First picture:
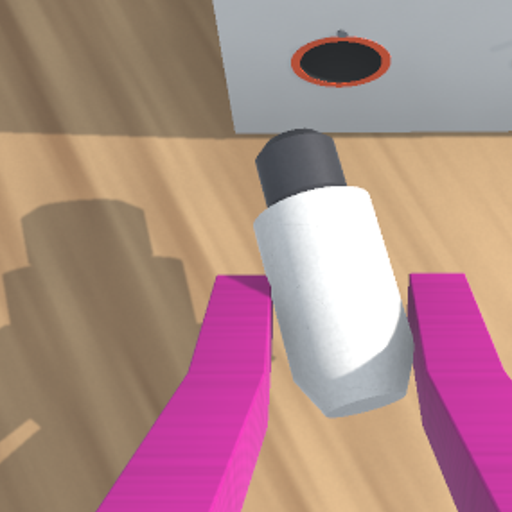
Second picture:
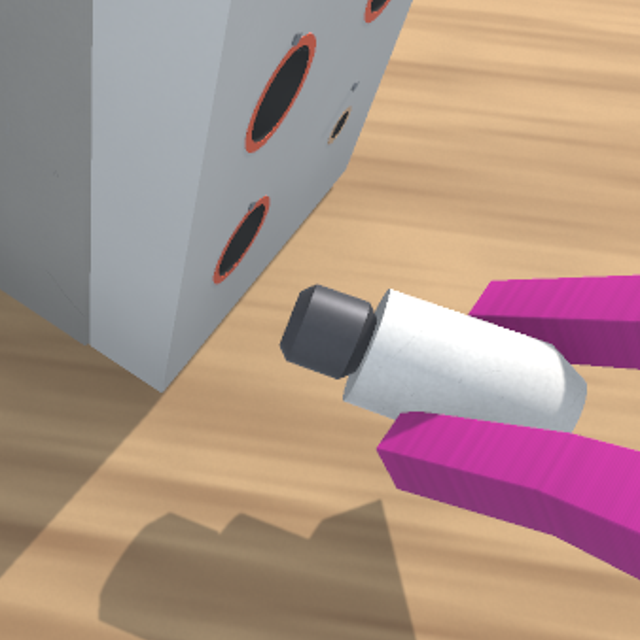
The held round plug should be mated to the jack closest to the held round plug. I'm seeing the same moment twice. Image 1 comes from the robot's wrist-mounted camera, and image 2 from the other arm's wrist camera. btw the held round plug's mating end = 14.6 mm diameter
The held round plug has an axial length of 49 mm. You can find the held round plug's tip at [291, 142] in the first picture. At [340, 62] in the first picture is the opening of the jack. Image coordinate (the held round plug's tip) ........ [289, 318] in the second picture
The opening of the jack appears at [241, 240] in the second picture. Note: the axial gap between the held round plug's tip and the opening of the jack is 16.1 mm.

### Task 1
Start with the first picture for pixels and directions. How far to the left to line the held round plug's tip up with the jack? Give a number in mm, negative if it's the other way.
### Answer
-9.0
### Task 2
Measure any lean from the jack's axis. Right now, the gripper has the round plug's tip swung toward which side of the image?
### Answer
Left
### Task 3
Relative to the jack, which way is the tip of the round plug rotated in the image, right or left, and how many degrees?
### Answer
Left, 14 degrees
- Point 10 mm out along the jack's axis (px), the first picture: [341, 111]
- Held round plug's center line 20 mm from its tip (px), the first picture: [320, 244]
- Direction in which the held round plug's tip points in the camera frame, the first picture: [-0.25, -0.92, 0.32]
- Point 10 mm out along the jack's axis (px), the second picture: [287, 267]
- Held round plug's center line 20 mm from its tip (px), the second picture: [398, 357]
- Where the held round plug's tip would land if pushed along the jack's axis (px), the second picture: [214, 272]
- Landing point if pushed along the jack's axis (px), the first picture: [291, 63]
